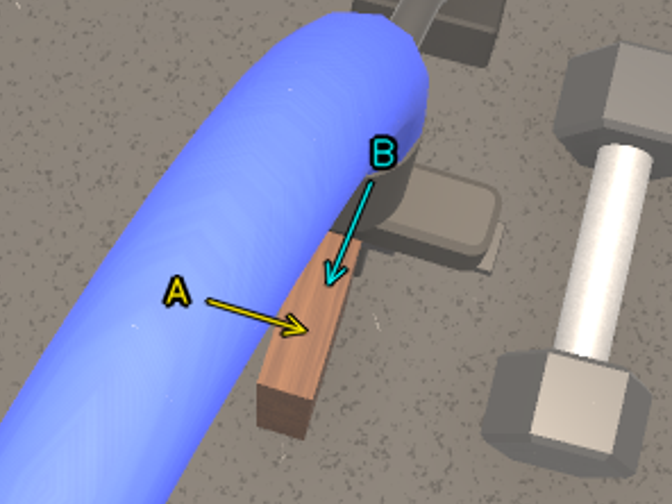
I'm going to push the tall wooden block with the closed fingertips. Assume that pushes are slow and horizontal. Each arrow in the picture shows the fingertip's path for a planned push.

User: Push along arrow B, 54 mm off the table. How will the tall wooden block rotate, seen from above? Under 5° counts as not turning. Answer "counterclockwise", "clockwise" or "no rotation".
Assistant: no rotation
